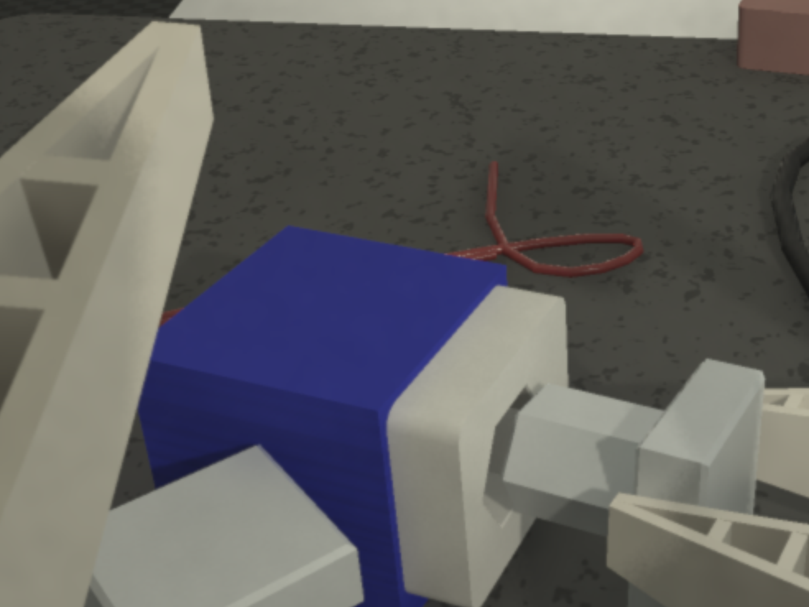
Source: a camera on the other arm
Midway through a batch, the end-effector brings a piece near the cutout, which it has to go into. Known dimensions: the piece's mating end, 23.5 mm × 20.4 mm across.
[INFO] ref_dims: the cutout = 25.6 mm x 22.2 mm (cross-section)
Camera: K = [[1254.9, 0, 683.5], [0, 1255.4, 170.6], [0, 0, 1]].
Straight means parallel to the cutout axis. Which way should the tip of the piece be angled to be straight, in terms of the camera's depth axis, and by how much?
Toward the camera, 2°

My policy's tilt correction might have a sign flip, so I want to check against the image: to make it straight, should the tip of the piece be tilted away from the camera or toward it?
The tip should be tilted toward the camera.

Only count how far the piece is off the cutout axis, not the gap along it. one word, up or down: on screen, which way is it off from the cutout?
up

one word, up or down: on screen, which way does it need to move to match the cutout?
down

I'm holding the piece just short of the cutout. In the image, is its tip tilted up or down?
Up

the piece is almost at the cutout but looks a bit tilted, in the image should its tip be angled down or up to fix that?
its tip should be angled down.

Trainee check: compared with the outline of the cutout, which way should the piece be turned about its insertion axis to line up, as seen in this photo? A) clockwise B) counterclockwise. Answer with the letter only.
B
